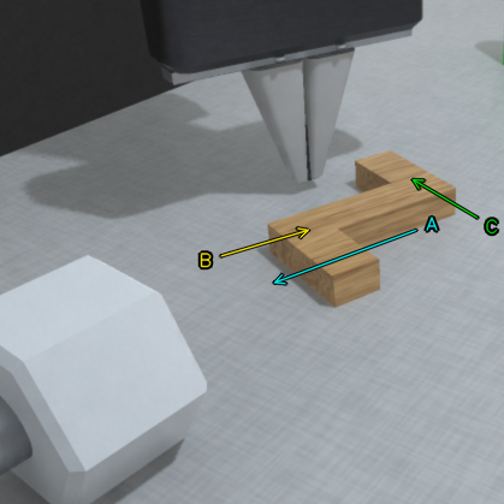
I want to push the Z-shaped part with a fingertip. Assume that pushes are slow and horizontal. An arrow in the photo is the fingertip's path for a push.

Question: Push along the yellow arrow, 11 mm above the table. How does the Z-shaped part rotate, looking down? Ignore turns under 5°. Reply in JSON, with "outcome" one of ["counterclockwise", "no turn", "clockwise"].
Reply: {"outcome": "no turn"}
